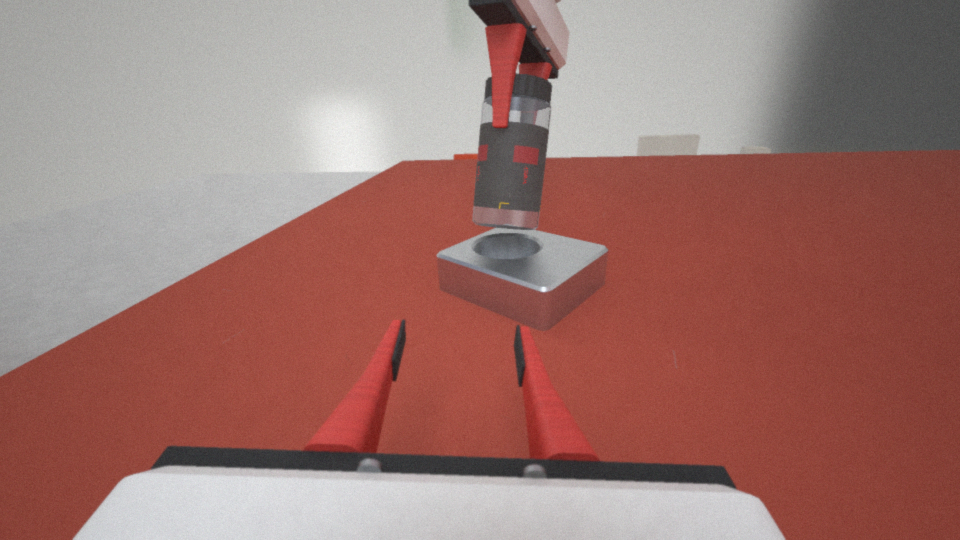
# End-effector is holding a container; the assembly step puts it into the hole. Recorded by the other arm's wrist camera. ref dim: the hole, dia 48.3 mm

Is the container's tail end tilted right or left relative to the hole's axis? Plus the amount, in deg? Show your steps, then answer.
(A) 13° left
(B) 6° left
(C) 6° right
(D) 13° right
Leading end at [504, 226]
50 mm back along its center line: [511, 154]
If it were straight, that would be at [503, 154]
The difference has a component of 8.4 px right
At about 1.49 px/mm, that's 8.4 / 1.49 = 5.6 mm
Its tail end leans asin(5.6 / 50) = 6° that way, so its leading end points left
Answer: C
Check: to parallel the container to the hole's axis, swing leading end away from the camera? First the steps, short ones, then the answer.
If it were straight, the container would be seen about 71° from end-on
It's seen about 87° from end-on
Its tail end leans 87 - 71 = 16° away from the camera, so its leading end points towards the camera
Answer: yes
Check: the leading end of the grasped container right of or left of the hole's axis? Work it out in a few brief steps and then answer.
Leading end at [504, 226], hole at [507, 244]
Gap along the axis ≈ 13.7 mm
Pushed straight in, it lands at [505, 244]
Its miss has a component of 2.0 px left
Scale that way ≈ 1.38 px/mm
Offset = 2.0 / 1.38 = 1.4 mm
Answer: left
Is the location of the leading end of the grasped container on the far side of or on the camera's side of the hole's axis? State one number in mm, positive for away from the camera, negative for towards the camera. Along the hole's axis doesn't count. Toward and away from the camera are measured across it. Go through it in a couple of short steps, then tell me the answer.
Leading end at [504, 226], hole at [507, 244]
Gap along the axis ≈ 13.7 mm
Pushed straight in, it lands at [505, 244]
Its miss has a component of 0.3 px away from the camera
Scale that way ≈ 0.5 px/mm
Offset = 0.3 / 0.5 = 0.6 mm
Answer: 0.6
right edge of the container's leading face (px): [534, 229]
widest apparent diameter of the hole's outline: 66 px
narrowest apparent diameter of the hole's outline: 24 px
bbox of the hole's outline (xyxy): [474, 233, 540, 257]
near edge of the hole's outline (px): [507, 257]
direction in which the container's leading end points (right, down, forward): [-0.09, 0.98, 0.17]
